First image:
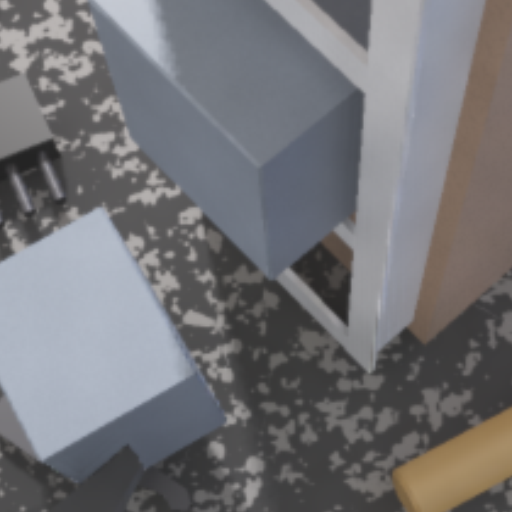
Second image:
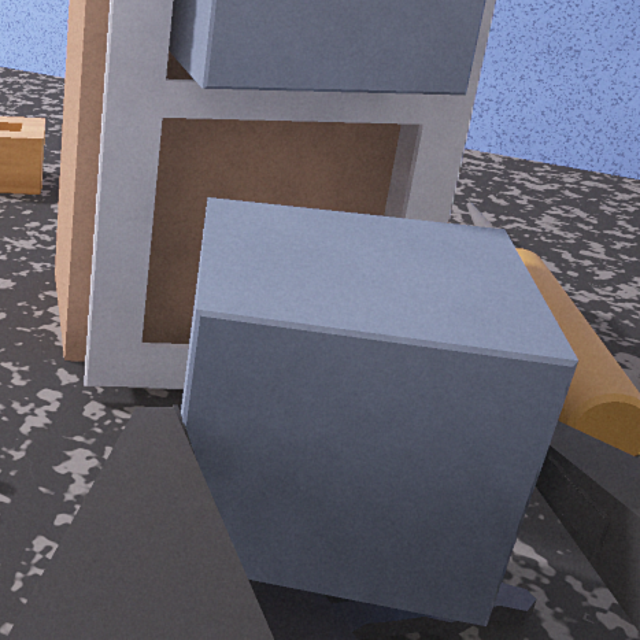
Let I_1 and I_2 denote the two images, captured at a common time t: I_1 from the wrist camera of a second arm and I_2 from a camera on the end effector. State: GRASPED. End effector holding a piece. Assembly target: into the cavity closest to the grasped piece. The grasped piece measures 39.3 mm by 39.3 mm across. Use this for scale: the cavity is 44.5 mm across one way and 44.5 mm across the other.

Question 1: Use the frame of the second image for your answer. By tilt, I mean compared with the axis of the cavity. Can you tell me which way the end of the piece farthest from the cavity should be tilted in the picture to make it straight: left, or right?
Right

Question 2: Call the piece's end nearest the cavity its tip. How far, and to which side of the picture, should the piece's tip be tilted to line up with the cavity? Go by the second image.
13° to the left

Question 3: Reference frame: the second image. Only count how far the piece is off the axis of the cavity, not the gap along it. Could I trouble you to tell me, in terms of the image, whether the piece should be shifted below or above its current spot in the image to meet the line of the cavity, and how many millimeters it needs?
Above, 2 mm

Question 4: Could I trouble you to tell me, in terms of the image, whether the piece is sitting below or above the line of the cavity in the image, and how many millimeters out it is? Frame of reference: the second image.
Below, 2 mm

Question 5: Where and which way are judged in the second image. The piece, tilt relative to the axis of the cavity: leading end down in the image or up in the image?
Up
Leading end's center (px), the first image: (169, 320)
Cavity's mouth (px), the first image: (278, 226)
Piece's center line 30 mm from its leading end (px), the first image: (43, 392)
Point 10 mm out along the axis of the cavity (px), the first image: (243, 255)
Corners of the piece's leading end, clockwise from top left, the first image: (104, 209), (148, 280), (227, 418), (196, 370)
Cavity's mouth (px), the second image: (275, 241)
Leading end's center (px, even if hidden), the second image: (326, 329)
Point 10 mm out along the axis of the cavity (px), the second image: (290, 263)
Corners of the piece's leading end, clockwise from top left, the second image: (211, 199), (498, 230), (436, 452), (184, 412)
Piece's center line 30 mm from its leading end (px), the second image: (344, 457)
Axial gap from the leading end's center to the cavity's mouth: 31 mm
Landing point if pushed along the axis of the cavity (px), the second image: (273, 251)
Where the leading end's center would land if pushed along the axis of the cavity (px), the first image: (278, 230)
